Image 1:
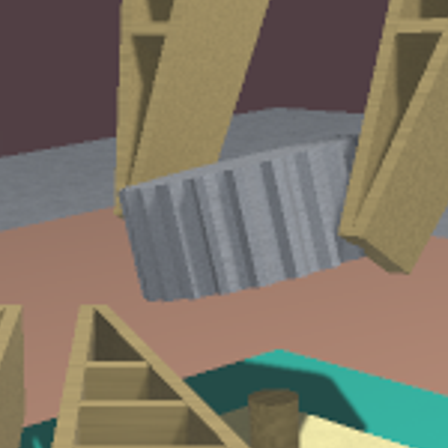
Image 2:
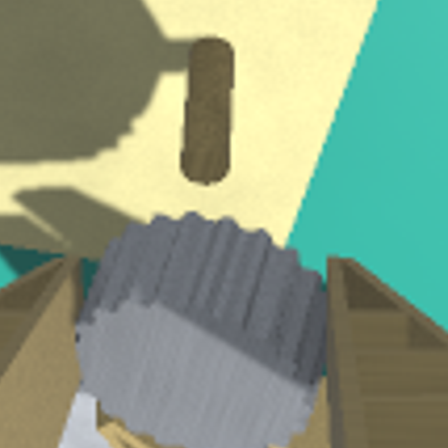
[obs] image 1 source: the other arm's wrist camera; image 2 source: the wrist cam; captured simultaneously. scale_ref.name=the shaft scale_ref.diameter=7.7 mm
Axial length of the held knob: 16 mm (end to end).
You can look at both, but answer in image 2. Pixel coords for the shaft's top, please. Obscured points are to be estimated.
[204, 167]

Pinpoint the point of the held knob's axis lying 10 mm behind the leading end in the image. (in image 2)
[199, 350]

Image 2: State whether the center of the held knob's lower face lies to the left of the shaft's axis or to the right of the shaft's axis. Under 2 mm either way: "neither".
right

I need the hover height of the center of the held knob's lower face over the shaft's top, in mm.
21.5

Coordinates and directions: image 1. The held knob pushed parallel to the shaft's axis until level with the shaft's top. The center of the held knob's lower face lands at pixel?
[268, 409]

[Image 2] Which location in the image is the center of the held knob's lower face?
[216, 297]

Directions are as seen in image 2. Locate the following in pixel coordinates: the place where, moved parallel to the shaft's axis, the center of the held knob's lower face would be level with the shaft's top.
[221, 191]

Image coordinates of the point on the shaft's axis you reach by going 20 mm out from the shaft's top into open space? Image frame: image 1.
[267, 270]

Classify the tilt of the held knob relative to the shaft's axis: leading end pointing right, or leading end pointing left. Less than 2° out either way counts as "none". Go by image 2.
right

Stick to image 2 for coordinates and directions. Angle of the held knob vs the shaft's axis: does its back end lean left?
yes

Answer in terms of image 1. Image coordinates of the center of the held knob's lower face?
[262, 270]

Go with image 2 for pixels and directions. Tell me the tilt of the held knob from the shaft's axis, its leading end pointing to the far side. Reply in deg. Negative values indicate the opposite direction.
-1

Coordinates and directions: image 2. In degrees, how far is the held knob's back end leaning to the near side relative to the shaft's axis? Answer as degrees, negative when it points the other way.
-1

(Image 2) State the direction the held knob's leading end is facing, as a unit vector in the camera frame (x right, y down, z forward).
[0.21, -0.74, 0.64]

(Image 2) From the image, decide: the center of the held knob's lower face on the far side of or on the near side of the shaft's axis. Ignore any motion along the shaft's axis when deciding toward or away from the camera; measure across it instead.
far side

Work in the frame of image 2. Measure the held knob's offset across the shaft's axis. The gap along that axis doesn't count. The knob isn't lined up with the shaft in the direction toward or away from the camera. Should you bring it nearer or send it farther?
Nearer

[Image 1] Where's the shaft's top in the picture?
[273, 397]

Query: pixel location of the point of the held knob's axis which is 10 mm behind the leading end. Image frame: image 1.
[246, 203]

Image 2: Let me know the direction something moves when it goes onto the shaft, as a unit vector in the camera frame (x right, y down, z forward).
[0.00, -0.75, 0.66]

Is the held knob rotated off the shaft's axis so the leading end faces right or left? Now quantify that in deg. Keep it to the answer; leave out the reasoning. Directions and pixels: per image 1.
10° right

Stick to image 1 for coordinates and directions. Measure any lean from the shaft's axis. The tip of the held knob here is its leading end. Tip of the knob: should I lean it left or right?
Left.
